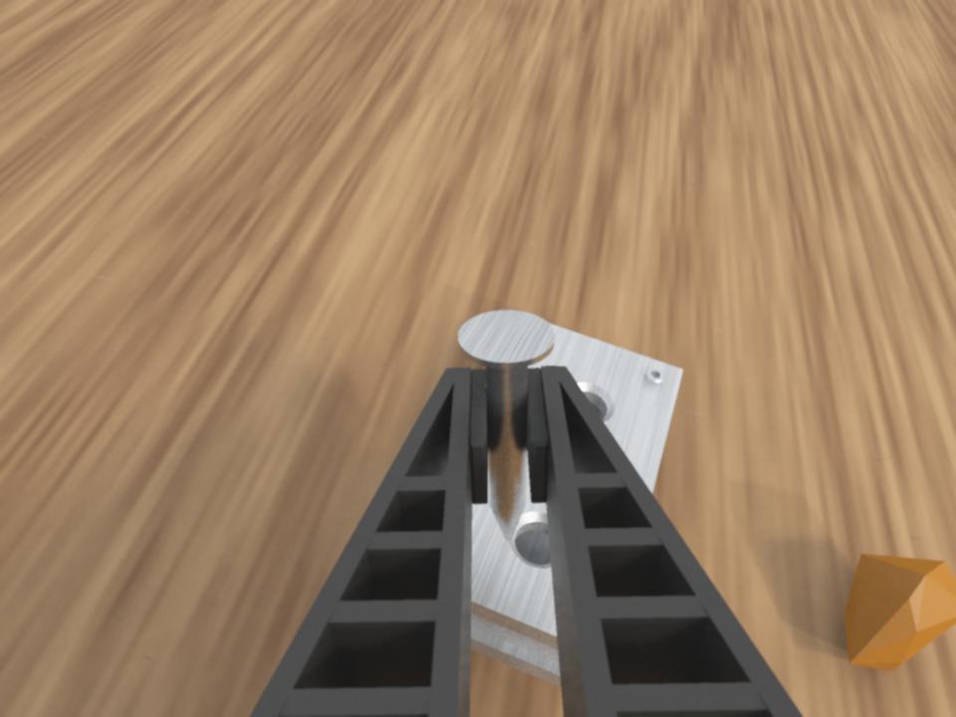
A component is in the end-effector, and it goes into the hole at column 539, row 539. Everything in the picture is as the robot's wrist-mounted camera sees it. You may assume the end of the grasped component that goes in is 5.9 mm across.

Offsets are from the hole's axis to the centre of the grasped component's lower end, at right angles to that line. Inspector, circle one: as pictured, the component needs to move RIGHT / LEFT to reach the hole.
Right

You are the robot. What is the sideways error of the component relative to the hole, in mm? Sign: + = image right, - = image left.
-5 mm

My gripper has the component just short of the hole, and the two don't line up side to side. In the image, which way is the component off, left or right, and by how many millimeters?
Left, 5 mm

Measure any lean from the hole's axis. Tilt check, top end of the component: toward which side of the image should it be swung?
Right

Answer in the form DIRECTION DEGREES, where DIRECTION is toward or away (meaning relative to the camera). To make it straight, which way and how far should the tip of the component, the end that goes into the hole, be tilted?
away 10

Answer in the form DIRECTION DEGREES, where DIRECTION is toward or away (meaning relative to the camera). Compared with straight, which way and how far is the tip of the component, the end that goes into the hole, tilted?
toward 10

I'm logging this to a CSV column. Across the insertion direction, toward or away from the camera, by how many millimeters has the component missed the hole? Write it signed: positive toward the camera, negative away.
6

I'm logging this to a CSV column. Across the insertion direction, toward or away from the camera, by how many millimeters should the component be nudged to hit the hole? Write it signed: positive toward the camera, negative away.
-6

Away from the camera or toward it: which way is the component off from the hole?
toward
